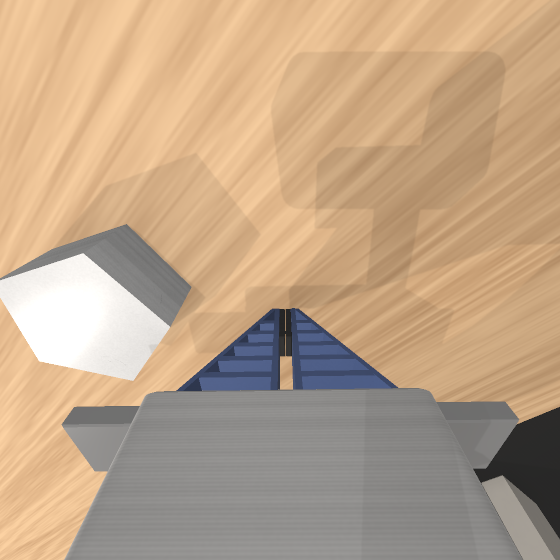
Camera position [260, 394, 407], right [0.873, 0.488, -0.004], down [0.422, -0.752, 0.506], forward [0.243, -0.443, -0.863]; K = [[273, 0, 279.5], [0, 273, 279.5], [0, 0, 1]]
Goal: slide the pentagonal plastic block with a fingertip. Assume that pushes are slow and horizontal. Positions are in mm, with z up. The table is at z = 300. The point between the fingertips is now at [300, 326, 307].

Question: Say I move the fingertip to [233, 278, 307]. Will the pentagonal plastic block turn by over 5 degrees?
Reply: Yes.
